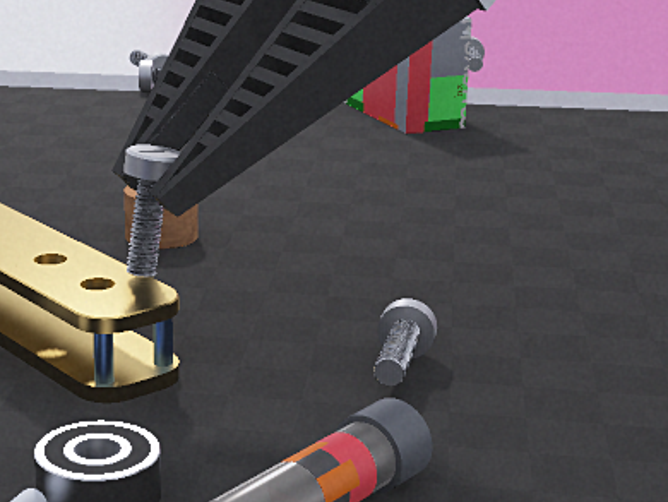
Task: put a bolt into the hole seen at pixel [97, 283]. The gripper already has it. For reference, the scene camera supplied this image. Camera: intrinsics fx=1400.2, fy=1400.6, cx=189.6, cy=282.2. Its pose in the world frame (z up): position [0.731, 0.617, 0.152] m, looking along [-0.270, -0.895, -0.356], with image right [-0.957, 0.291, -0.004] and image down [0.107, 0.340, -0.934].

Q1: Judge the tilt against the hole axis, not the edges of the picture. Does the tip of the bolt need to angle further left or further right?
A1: Further right
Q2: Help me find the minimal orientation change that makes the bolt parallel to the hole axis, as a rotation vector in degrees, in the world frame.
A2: [-1, 8, 0]
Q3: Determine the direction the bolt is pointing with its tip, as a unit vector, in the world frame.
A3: [0.14, 0.02, -0.99]
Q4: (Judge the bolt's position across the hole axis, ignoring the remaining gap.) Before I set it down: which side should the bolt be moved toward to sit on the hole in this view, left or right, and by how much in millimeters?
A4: Left, 11 millimeters
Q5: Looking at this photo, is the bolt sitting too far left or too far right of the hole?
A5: It's sitting too far right.
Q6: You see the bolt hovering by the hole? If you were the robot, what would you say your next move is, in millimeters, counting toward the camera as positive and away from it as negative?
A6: +3 mm
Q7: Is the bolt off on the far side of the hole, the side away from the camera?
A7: Yes
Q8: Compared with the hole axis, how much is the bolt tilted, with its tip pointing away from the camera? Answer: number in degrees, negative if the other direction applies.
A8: -3
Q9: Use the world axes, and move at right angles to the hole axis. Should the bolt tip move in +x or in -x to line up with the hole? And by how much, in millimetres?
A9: +x, 12 mm
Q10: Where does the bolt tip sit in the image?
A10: (141,273)
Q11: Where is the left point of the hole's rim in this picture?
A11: (79,284)
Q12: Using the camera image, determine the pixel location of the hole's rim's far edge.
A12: (97,277)
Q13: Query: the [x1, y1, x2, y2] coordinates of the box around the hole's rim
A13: [79, 277, 115, 290]
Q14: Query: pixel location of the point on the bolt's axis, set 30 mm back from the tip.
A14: (154,161)
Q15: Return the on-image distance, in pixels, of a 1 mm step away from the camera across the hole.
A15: 1.4
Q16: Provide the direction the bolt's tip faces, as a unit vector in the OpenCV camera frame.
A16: [-0.13, 0.95, 0.30]
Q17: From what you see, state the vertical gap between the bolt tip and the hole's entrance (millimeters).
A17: 1 mm
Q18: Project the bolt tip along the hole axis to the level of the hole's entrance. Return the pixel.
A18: (141,278)
